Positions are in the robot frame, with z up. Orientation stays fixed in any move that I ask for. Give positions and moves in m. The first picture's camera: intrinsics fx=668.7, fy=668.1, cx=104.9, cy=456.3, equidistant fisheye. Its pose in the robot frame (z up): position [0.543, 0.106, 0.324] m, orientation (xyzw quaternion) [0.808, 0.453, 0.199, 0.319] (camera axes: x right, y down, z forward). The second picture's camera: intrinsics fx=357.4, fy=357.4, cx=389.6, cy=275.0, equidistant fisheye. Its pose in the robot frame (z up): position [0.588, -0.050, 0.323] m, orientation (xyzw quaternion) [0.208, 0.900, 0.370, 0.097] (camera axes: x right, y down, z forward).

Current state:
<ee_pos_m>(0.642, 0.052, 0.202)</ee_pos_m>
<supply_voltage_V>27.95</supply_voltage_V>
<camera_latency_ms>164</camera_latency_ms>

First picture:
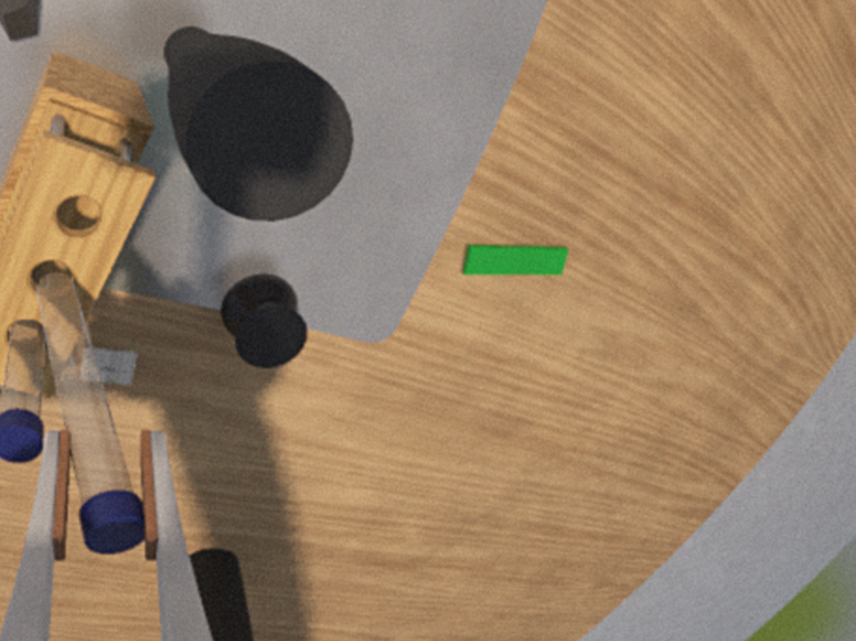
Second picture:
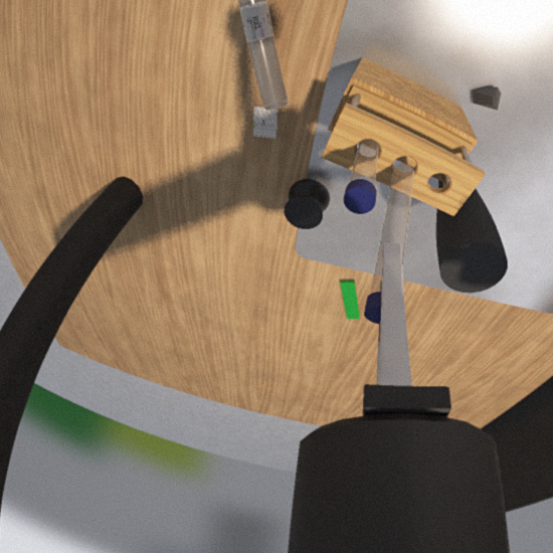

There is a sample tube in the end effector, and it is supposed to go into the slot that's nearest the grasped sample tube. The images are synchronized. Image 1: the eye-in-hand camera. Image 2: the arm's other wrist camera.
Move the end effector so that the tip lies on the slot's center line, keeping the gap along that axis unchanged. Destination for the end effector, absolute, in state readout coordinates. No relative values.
(0.641, 0.051, 0.202)
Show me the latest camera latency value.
164 ms
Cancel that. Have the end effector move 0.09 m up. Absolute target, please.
(0.642, 0.052, 0.292)
